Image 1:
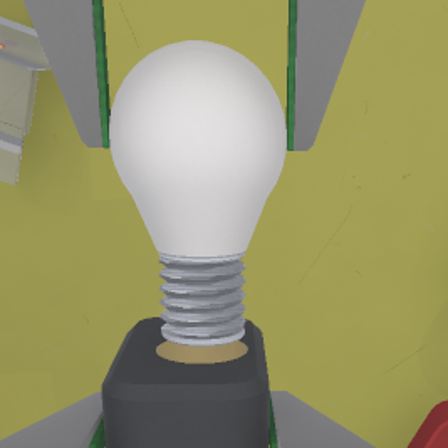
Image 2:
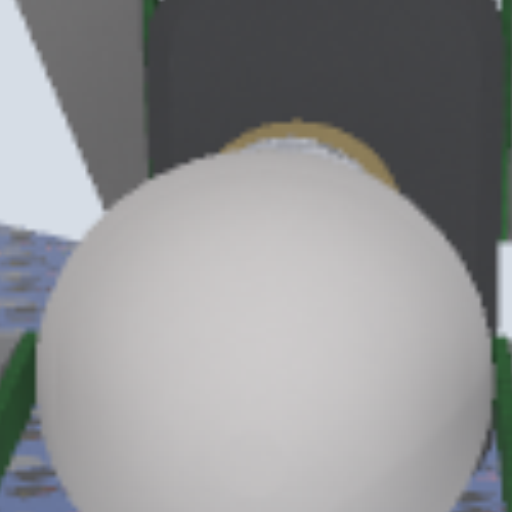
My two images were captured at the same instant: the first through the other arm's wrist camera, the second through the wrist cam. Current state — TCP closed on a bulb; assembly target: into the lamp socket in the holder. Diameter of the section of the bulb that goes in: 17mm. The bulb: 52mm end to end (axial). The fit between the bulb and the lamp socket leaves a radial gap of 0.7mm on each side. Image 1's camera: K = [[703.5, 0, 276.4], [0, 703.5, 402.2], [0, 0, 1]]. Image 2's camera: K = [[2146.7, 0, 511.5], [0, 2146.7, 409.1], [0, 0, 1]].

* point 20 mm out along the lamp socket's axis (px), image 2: (287, 298)
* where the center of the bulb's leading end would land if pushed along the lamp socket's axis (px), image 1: (204, 349)
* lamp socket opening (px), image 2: (298, 225)
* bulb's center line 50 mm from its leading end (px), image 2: (254, 452)

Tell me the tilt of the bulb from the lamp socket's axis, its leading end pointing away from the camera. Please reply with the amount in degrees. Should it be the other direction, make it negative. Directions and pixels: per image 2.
0
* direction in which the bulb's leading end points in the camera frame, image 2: [-0.05, -0.36, 0.93]

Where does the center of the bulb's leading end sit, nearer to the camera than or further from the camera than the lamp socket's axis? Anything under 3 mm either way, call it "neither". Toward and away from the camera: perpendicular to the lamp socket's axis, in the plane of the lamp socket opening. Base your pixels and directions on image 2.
neither
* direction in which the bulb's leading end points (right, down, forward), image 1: [-0.02, 0.93, 0.37]
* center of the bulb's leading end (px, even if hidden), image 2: (291, 228)
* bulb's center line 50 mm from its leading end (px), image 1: (197, 55)
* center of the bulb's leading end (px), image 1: (203, 335)
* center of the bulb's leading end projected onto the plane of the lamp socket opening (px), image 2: (293, 218)
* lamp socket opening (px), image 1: (202, 348)
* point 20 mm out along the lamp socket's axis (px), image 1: (199, 248)
